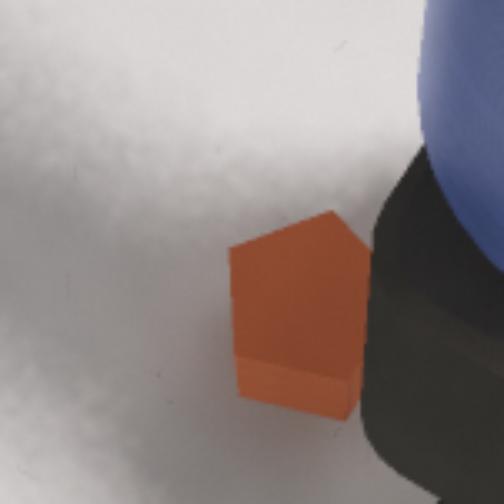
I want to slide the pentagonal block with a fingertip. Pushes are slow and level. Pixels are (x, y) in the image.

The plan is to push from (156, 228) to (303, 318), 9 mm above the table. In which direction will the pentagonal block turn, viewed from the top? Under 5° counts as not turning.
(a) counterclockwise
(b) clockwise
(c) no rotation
c
